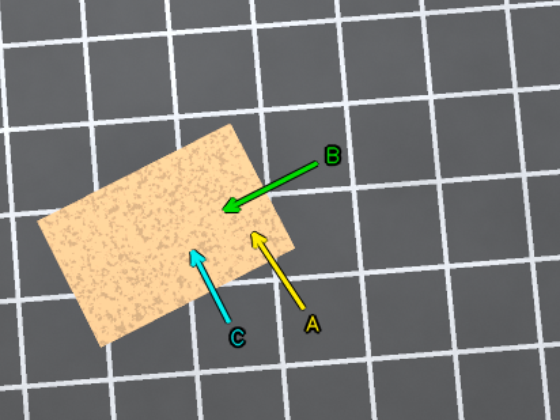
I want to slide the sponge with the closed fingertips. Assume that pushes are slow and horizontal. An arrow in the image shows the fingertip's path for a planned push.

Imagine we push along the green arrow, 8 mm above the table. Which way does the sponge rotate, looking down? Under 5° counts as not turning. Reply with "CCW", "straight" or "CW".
straight
